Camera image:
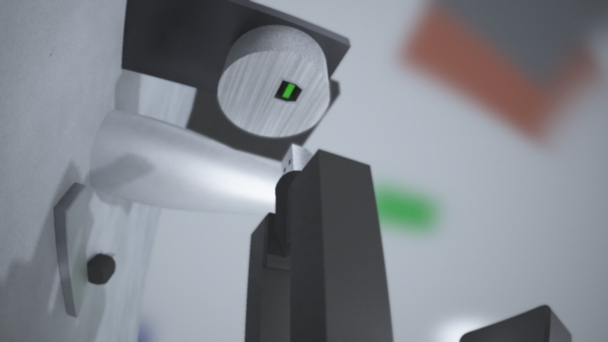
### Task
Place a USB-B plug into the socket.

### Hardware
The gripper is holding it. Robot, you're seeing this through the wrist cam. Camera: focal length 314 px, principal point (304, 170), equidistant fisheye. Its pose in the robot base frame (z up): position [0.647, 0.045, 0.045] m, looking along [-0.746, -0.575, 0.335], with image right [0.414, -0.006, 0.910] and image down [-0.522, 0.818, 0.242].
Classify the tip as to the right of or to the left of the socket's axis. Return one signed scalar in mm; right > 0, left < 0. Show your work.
Tip at (297, 156), socket at (288, 92)
Gap along the axis ≈ 26.6 mm
Pushed straight in, it lands at (298, 99)
Its miss has a component of 9.5 px right
Scale that way ≈ 2.8 px/mm
Offset = 9.5 / 2.8 = 3.4 mm
=> 3.4

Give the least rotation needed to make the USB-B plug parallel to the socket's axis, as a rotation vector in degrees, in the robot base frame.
[0, 0, 8]

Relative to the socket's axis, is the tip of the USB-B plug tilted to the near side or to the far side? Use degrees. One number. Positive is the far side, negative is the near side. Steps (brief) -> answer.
Tip at (297, 156)
10 mm back along its center line: (299, 180)
If it were straight, that would be at (297, 183)
The difference has a component of 2.6 px to the near side
At about 2.03 px/mm, that's 2.6 / 2.03 = 1.3 mm
Its back end leans asin(1.3 / 10) = 7° that way, so its tip points to the far side
=> 7

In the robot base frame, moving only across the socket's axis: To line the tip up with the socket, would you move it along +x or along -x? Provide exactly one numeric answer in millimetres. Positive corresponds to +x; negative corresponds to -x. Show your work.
Move right ≈ -3.4 mm, along [0.37, -0.01, 0.93]
Move to the far side ≈ -3.2 mm, along [-0.93, 0.03, 0.37]
x: -3.4 × 0.37 + -3.2 × -0.93 = 1.7 mm
=> 1.7

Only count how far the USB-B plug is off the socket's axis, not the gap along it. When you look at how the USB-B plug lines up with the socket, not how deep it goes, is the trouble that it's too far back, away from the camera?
Yes

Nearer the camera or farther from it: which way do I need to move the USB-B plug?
Nearer the camera.

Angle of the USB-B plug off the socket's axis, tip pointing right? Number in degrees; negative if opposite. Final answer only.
-3

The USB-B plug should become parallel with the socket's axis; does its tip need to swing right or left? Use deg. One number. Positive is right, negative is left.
3

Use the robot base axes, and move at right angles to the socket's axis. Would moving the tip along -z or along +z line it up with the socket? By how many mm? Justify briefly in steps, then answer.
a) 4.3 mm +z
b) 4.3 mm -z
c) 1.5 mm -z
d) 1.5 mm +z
Move right ≈ -3.4 mm, along [0.37, -0.01, 0.93]
Move to the far side ≈ -3.2 mm, along [-0.93, 0.03, 0.37]
z: -3.4 × 0.93 + -3.2 × 0.37 = -4.3 mm
=> b

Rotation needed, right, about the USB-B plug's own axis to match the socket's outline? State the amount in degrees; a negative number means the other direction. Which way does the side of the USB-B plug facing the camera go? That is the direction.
-1

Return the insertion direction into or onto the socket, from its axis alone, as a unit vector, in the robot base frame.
[-0.03, -1.00, 0.00]
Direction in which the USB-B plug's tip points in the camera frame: [-0.07, -0.72, 0.69]
